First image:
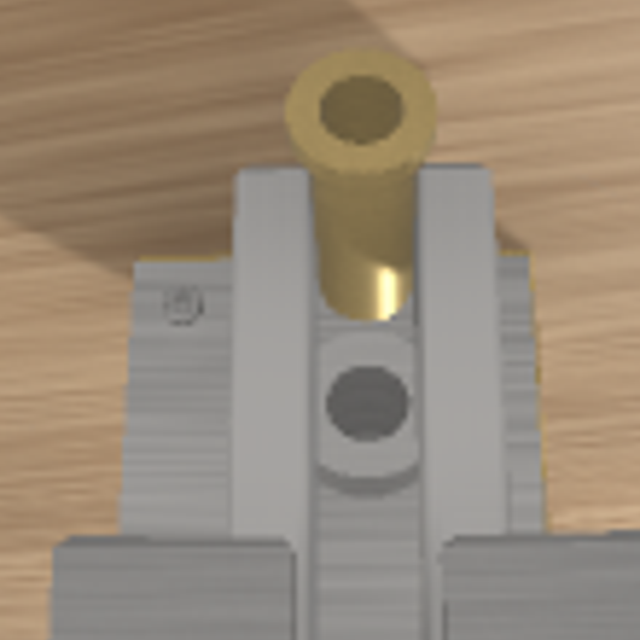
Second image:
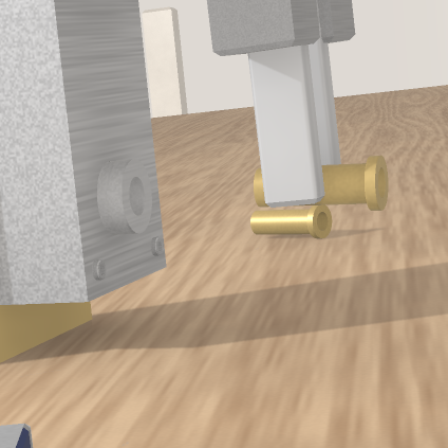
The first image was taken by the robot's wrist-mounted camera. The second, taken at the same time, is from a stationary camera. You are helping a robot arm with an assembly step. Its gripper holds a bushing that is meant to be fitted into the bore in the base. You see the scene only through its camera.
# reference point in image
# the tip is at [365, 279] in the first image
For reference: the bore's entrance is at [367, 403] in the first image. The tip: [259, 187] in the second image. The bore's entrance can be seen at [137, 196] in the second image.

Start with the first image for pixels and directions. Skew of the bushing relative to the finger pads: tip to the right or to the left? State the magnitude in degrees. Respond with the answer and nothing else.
right, 0.4 deg

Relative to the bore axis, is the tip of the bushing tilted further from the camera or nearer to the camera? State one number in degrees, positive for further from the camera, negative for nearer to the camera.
-2.1

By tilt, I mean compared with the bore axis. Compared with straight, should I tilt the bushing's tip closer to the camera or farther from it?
Farther from the camera.
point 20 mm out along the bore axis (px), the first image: [366, 313]
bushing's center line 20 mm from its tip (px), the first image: [362, 140]
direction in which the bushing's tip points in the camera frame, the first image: [0.01, 0.51, 0.86]
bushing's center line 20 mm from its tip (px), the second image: [361, 183]
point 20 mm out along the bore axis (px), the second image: [229, 189]
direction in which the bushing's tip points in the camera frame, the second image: [-0.88, 0.00, 0.47]
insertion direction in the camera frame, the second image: [-0.88, 0.04, 0.48]
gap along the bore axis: 26.1 mm
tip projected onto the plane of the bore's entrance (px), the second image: [137, 196]
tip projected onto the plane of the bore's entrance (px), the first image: [367, 402]
